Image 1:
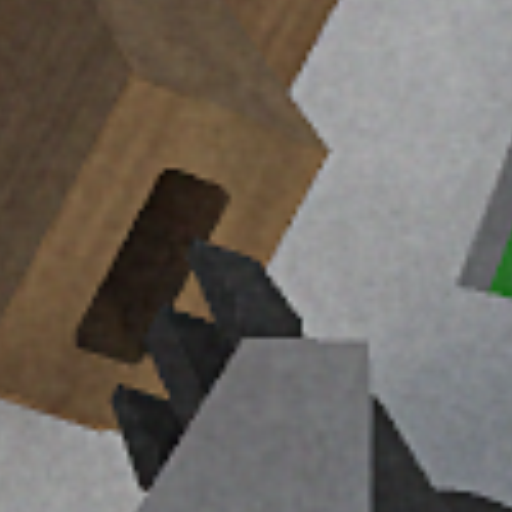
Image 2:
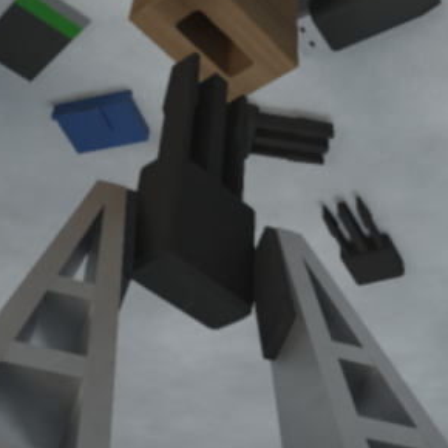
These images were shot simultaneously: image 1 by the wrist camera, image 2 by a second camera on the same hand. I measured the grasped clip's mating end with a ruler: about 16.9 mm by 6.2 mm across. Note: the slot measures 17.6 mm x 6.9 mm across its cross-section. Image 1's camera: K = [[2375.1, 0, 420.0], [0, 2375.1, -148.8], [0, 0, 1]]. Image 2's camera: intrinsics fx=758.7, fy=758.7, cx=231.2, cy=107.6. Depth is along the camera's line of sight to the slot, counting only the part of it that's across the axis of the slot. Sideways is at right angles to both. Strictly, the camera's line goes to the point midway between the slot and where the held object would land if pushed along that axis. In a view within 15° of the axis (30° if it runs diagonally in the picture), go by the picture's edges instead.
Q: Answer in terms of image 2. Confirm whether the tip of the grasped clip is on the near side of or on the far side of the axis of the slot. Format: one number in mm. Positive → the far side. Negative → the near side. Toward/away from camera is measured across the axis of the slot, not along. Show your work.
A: Image 2: tip at (210, 83), slot at (215, 44)
Image 1: tip at (184, 330), slot at (151, 267)
Let g be the gap along the axis, d the offset away from image 2's camera, and s the offset to the right in image 2
s ≈ -0.2 mm
In image 2 it looks 7.3 mm out along the axis: 0.63 g + 0.78 d = 7.3
In image 1 it looks 0.2 mm across the axis (right is positive): 0.99 d + 0.1 s = 0.2
Solving: g = 11.3 mm, d = 0.2 mm
Answer: 0.2
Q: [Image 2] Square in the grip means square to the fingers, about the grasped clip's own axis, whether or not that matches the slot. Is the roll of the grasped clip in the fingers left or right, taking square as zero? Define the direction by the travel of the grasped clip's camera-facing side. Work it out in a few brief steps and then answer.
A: Across its tip, its midline runs from (182, 58) to (236, 106)
Square in the fingers, that would run from (172, 71) to (247, 94)
So it's rolled about 29° right
Answer: right
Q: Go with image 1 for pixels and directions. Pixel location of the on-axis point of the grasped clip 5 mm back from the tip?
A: (199, 360)
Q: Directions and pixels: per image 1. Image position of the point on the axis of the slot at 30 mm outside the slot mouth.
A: (240, 449)
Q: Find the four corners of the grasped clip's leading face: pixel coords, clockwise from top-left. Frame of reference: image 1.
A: (193, 236), (260, 260), (176, 422), (108, 401)
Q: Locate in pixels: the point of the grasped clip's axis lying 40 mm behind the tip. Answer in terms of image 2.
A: (192, 259)
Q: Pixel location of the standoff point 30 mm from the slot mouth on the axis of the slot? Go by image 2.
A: (204, 155)
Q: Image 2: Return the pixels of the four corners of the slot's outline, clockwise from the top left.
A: (172, 25), (198, 7), (255, 63), (229, 78)
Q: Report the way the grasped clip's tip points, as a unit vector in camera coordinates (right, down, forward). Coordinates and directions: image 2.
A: [0.05, -0.69, 0.72]
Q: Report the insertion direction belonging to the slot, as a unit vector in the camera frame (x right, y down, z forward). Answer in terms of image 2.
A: [0.05, -0.69, 0.72]
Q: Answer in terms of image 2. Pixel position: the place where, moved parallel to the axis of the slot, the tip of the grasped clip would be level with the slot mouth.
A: (214, 45)
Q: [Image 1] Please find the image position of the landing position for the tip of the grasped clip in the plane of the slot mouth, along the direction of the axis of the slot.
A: (154, 268)
